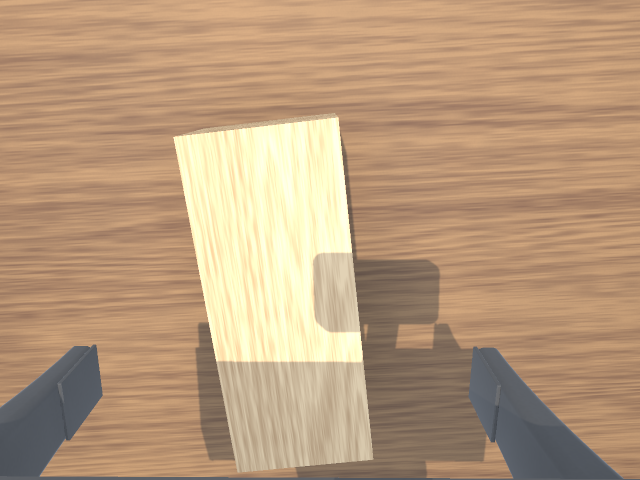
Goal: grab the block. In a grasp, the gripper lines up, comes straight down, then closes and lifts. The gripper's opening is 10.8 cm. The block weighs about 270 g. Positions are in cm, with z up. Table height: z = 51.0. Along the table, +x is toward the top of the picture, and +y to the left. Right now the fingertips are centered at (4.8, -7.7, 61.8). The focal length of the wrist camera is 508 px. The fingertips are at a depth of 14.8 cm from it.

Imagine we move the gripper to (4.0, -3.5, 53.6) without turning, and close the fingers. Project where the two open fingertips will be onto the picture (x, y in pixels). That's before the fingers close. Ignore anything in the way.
(84, 291) and (324, 292)

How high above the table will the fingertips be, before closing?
2.6 cm

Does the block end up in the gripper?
No
